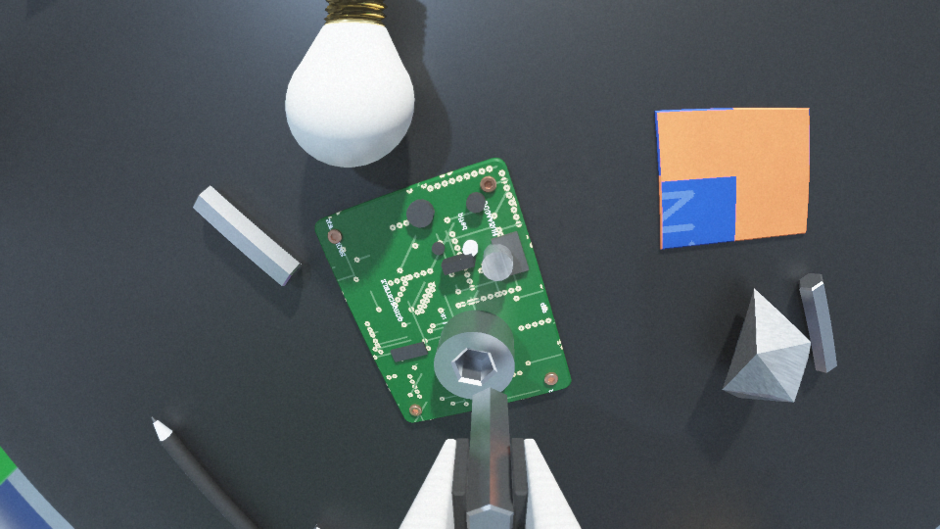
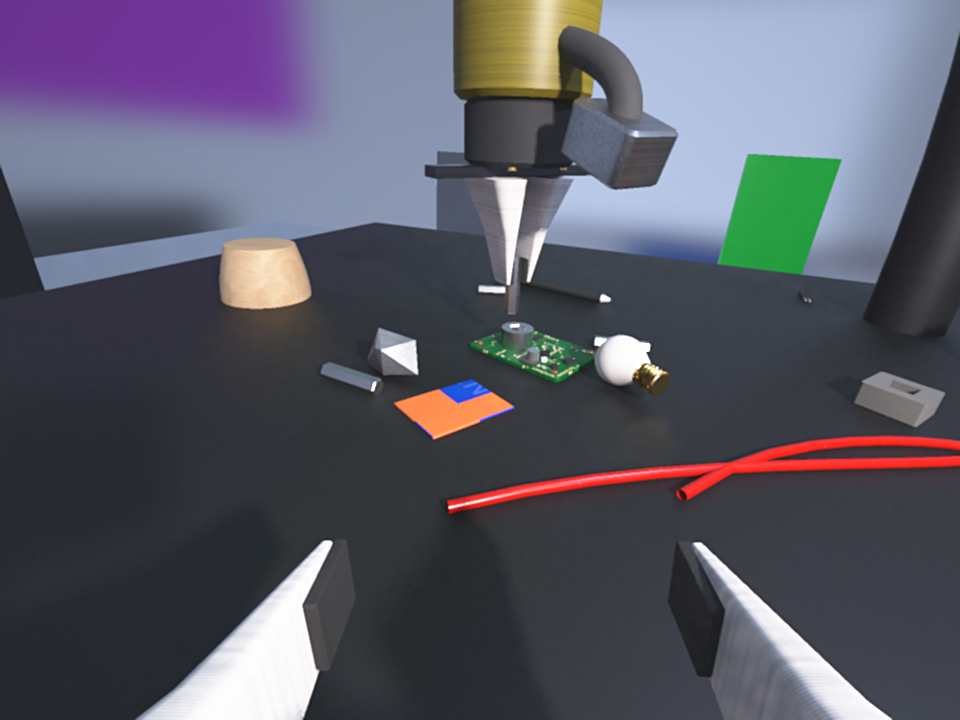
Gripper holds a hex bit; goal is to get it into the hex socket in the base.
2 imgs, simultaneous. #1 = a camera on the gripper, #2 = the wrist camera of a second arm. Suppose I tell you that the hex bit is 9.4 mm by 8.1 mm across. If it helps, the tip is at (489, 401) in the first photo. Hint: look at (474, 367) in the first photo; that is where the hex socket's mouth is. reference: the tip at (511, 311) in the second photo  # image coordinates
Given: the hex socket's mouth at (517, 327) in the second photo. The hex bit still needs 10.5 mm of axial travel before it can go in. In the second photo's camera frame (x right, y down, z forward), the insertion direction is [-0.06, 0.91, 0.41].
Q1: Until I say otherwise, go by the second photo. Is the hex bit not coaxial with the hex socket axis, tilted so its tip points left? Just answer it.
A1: No

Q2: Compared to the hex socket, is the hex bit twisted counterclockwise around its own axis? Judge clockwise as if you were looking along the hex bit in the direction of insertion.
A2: No

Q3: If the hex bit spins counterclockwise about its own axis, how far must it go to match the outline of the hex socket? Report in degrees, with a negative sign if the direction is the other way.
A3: +17

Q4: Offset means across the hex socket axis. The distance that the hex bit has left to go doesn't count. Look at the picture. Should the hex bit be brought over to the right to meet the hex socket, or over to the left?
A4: right

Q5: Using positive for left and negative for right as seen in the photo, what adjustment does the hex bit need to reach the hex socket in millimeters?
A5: -5 mm

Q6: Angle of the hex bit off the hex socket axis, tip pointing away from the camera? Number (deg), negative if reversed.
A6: +2

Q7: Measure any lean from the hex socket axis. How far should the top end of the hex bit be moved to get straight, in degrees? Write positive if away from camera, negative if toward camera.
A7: +2°
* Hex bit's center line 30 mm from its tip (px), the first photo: (489, 496)
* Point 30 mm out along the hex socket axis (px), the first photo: (464, 448)
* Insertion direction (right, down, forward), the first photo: [0.07, -0.35, 0.93]
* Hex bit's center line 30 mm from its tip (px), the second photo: (513, 266)
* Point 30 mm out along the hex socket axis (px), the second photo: (521, 282)
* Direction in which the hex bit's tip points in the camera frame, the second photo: [-0.03, 0.90, 0.44]
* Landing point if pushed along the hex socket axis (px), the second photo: (509, 327)
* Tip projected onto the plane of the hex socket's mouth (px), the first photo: (491, 376)
